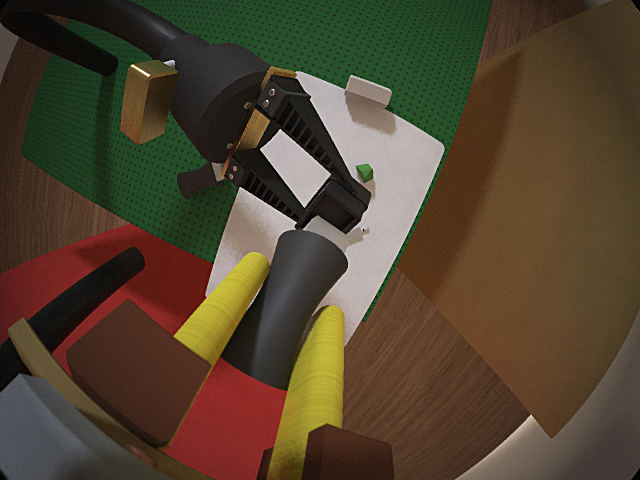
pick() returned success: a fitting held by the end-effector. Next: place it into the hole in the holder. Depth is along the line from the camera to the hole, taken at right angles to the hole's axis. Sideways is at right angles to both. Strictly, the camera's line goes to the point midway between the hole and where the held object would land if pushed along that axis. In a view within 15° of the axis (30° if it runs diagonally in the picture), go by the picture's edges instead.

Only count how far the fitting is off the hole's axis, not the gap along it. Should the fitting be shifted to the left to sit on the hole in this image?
Yes

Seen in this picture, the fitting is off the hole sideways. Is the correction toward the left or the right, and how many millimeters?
Toward the left, 1.3 mm

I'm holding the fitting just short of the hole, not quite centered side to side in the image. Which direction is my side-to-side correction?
Leftward.

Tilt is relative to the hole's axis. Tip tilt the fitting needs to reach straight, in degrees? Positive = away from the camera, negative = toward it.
+19.0°

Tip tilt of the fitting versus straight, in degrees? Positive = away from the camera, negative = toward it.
-19.0°

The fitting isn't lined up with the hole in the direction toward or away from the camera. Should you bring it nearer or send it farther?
Farther
